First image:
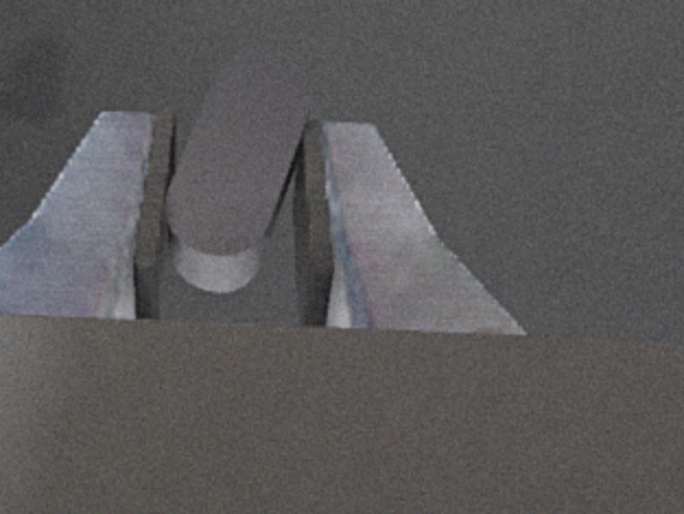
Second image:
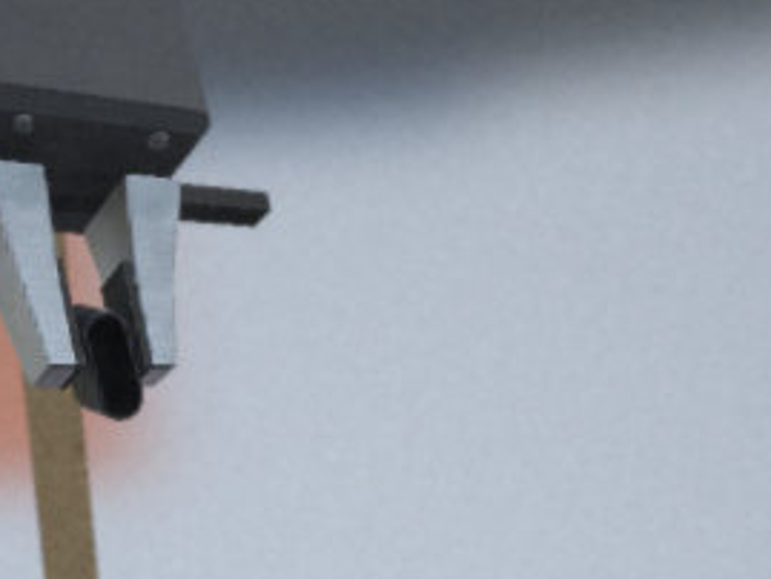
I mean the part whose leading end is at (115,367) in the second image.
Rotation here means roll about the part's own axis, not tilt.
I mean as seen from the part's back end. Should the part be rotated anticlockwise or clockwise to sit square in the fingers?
Anticlockwise

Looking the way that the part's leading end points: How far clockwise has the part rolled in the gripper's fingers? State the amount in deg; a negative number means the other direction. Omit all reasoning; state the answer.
+17

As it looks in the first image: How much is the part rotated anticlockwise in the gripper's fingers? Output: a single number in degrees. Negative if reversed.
-17

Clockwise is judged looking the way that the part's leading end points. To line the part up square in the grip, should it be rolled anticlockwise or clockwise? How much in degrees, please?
Anticlockwise, 17°

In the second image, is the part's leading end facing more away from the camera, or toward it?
Toward
